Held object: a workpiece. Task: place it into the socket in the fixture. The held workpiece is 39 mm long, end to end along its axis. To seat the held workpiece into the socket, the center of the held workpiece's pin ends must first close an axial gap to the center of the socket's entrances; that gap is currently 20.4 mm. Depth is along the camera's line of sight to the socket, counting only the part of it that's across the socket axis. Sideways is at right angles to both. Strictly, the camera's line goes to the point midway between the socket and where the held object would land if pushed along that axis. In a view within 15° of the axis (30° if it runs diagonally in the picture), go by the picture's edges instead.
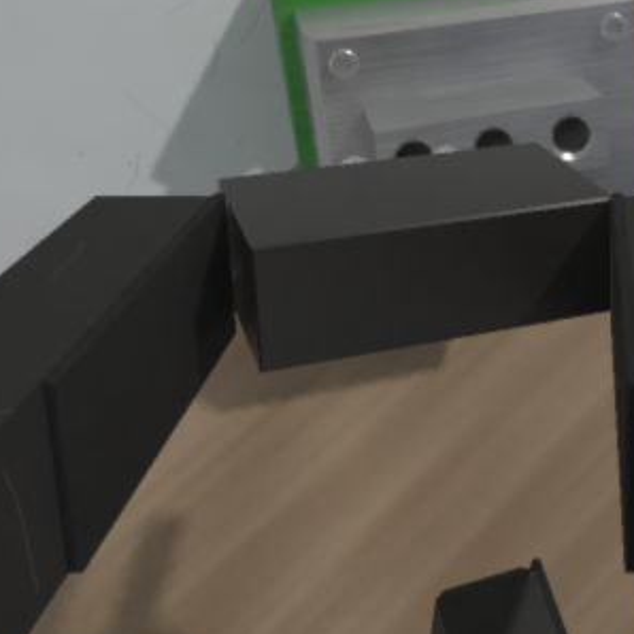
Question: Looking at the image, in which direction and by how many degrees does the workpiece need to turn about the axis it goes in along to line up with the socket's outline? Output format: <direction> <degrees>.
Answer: counterclockwise 4.6
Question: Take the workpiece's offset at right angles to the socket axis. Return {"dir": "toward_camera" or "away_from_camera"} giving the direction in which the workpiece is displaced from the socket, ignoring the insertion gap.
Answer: {"dir": "toward_camera"}
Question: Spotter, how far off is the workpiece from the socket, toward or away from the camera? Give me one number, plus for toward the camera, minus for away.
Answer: +14.3 mm
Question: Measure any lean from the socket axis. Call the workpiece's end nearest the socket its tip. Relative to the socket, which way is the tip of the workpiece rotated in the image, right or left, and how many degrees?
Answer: Left, 6.4 degrees
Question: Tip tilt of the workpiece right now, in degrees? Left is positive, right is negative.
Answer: +6.4°
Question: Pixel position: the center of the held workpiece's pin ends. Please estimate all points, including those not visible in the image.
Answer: (354, 174)
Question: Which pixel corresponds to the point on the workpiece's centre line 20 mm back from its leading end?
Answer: (395, 223)
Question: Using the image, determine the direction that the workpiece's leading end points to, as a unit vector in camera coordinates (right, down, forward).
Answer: [-0.39, -0.26, 0.88]
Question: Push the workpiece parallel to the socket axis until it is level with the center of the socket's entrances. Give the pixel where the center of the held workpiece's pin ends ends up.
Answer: (338, 130)
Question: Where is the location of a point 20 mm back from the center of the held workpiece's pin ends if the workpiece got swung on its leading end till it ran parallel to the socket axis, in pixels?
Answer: (374, 227)
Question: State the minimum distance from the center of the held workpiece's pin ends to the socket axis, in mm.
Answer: 23.2
